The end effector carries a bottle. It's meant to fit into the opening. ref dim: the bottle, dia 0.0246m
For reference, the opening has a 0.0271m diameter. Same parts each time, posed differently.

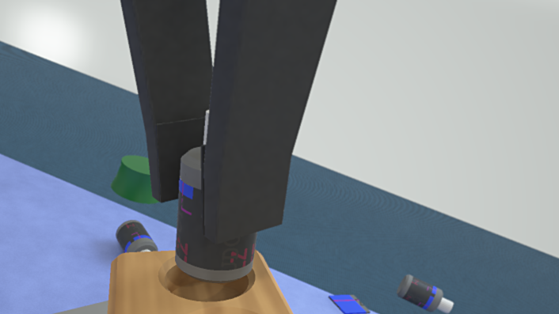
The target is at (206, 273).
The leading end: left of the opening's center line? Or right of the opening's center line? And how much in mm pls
2.0 mm right
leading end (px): (213, 266)

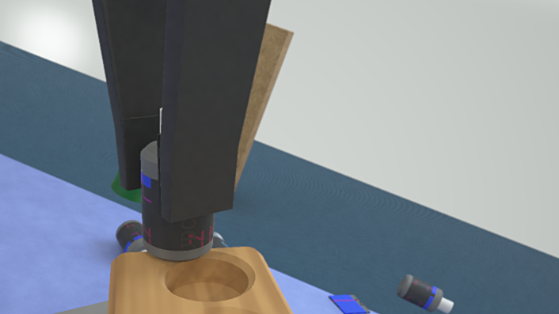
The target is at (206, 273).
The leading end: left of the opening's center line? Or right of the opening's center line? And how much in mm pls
9.9 mm left
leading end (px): (177, 246)

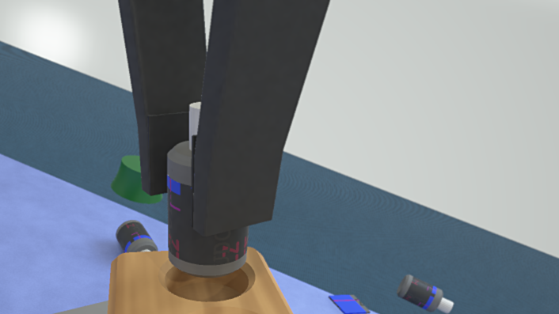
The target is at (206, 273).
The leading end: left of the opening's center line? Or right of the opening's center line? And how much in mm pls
0.0 mm
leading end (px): (207, 260)
